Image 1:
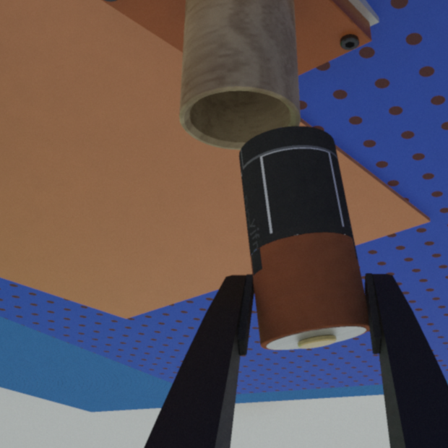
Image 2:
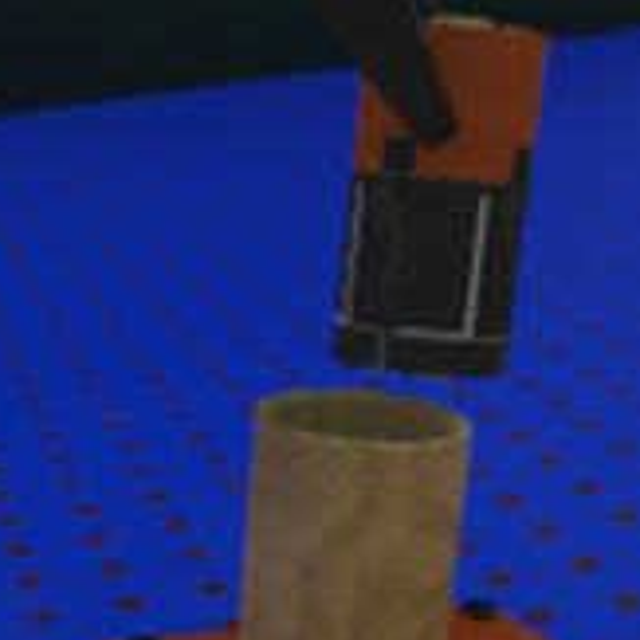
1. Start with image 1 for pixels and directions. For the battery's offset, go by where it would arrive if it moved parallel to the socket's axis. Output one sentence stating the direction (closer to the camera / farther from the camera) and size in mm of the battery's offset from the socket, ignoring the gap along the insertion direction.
The battery is 6 mm farther from the camera.
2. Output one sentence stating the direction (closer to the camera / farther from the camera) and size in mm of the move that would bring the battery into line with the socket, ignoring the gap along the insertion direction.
Move it 6 mm closer to the camera.
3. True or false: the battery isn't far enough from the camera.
False
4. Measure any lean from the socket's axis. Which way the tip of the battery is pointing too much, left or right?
It points too much to the left.
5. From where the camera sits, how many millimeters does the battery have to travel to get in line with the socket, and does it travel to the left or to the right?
12 mm, to the left
